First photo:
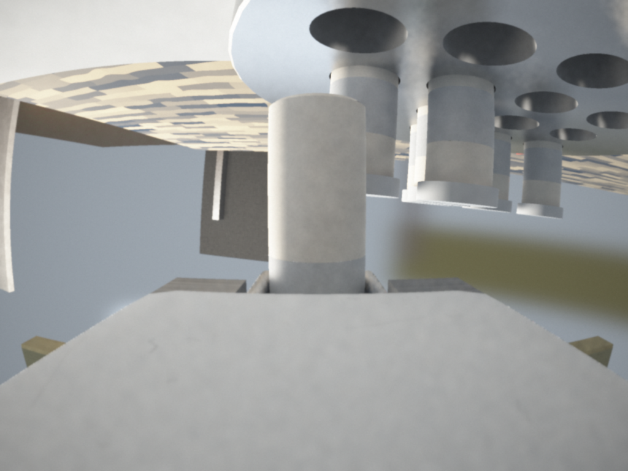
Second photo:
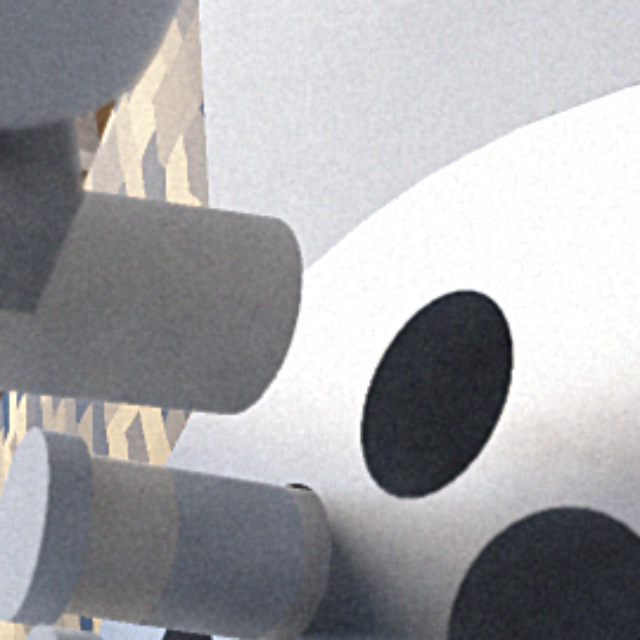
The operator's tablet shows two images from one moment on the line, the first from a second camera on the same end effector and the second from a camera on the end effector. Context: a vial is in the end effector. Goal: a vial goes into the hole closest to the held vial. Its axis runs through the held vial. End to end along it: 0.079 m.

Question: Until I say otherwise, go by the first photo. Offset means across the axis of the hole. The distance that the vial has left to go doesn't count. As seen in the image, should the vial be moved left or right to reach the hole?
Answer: Right

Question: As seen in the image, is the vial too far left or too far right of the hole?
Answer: Too far left

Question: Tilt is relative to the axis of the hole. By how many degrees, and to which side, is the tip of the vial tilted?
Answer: 4° to the left

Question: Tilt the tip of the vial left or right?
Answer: Right

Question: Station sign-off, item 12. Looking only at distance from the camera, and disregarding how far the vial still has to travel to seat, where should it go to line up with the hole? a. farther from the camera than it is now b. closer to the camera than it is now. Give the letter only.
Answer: b
